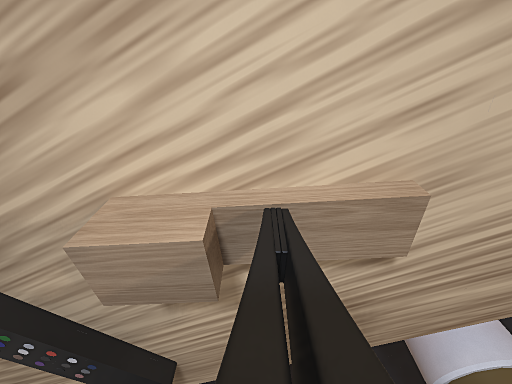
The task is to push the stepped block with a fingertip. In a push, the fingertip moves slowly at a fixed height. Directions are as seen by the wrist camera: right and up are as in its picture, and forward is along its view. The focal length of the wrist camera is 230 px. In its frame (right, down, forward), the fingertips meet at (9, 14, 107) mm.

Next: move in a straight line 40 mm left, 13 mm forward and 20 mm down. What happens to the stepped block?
It slides along with almost no turn.

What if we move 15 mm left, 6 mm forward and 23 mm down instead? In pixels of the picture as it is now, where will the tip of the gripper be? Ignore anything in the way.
(243, 266)

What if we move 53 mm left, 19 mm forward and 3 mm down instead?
(175, 223)

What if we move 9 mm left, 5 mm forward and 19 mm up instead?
(254, 181)

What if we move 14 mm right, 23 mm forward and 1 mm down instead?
(296, 217)

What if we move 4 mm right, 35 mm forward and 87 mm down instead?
(277, 356)
